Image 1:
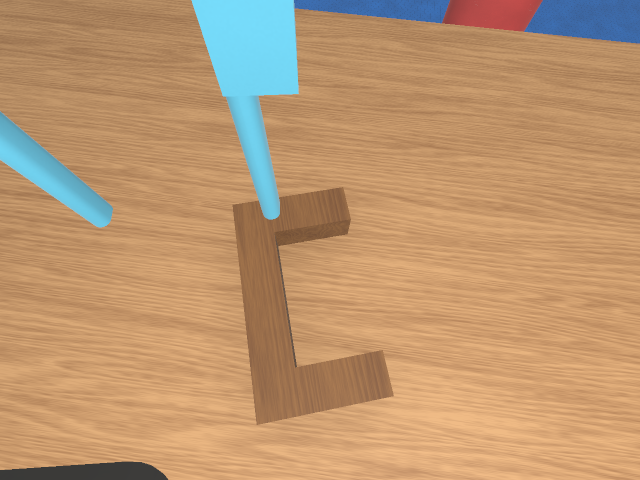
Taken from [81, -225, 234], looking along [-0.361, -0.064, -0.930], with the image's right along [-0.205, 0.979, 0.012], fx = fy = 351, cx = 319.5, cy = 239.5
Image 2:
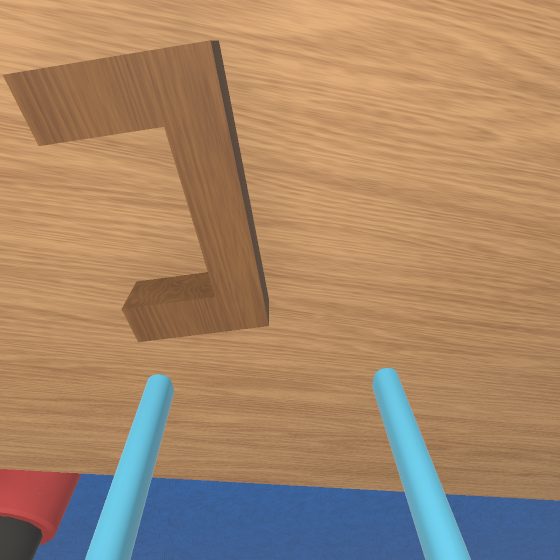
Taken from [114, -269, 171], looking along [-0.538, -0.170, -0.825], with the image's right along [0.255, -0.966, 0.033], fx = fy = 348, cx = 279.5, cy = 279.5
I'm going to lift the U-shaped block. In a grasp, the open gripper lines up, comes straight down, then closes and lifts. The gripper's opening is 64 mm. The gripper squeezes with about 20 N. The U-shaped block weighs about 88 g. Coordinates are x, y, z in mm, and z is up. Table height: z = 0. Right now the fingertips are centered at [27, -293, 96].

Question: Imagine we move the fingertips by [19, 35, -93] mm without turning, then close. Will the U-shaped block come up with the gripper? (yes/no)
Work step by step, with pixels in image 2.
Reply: Open fingertips: [146, 195] and [275, 193]
Their height above the table: 3 mm
Way in: clear.
The fingers overlap it by 22 mm from their tips.
Width at the pads: 24 mm
Once gripped, the pads press on it about 5° from head-on.
Weight: about 88 g
Center of mass: [190, 214], 16 mm horizontally from the middle of where it's gripped
The pads can hold that.
Answer: yes

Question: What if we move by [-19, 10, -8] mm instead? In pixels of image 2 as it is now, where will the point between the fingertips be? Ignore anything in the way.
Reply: [235, 392]

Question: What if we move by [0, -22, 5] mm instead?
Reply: [340, 402]
